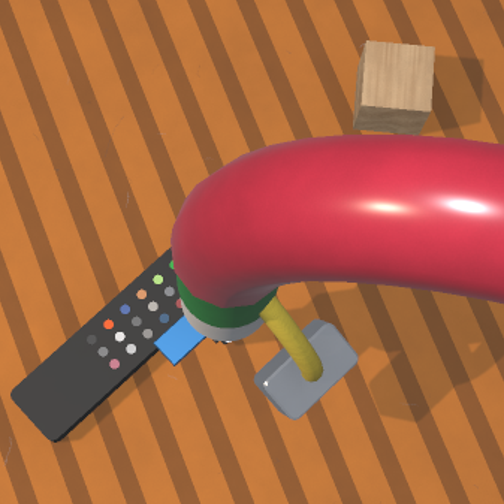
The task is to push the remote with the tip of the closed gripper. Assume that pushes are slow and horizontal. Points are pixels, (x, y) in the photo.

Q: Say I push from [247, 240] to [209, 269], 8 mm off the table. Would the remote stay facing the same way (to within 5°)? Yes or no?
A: Yes
